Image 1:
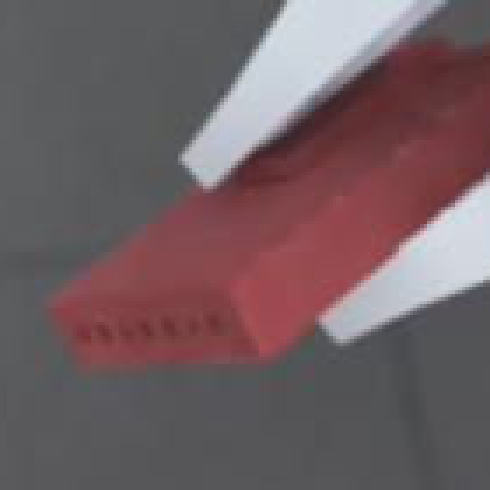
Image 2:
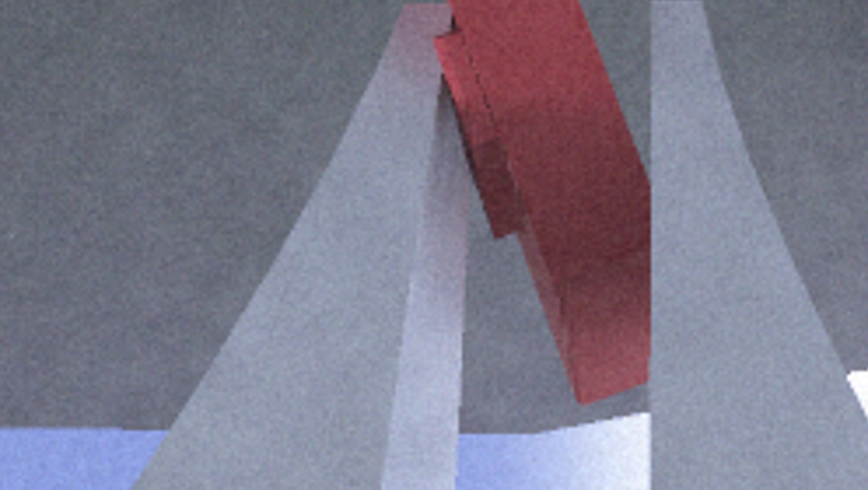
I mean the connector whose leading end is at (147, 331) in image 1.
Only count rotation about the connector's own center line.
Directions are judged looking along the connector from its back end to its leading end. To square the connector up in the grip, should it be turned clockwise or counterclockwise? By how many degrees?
20° clockwise
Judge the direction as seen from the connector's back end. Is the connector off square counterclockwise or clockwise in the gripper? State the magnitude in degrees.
20° counterclockwise
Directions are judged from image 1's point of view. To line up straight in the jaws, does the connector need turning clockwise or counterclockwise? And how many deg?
20° counterclockwise
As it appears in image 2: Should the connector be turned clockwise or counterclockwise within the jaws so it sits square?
clockwise
